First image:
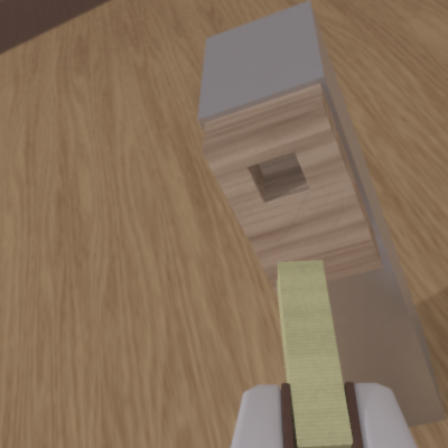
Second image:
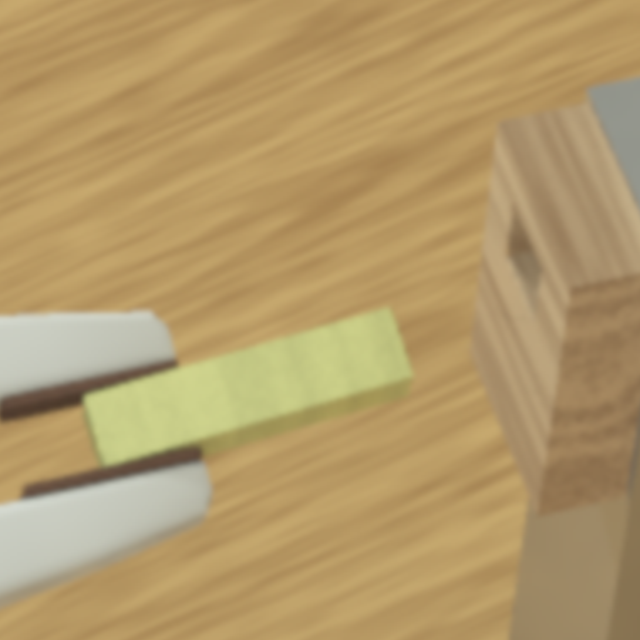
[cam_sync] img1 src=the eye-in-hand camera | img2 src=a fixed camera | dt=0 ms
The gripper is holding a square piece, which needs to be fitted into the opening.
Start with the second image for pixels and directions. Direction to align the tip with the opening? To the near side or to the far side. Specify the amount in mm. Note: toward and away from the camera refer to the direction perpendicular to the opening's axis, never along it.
near side, 10.8 mm
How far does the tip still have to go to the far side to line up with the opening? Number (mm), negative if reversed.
-10.8
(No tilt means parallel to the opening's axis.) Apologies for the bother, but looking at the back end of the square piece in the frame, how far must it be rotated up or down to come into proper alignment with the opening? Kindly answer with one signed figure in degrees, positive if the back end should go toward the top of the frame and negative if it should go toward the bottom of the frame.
+4°
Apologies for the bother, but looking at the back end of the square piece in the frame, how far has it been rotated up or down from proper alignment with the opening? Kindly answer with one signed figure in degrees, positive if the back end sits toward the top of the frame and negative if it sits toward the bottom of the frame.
-4°
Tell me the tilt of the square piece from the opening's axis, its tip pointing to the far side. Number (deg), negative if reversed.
-5
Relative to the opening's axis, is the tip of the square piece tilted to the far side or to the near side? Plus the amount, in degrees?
near side, 5°
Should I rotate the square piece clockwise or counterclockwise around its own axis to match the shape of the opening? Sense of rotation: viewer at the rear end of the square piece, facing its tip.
counterclockwise
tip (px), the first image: (299, 274)
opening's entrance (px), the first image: (279, 179)
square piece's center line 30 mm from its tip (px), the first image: (320, 436)
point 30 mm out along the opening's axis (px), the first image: (287, 305)
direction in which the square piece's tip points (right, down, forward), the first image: [-0.05, -0.70, 0.71]
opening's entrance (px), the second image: (523, 262)
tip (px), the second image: (400, 351)
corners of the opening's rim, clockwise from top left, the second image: (512, 202), (541, 268), (533, 322), (505, 256)
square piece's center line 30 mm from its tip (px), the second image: (122, 432)
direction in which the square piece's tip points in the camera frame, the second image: [0.96, -0.26, 0.13]
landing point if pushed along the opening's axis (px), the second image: (509, 328)
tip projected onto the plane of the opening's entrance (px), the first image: (295, 229)
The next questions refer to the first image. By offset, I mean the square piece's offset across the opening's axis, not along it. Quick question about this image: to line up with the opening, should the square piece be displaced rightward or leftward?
It should be displaced leftward.
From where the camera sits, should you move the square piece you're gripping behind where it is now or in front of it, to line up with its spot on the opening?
In front
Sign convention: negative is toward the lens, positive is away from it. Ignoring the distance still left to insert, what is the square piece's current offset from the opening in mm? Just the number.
12.3
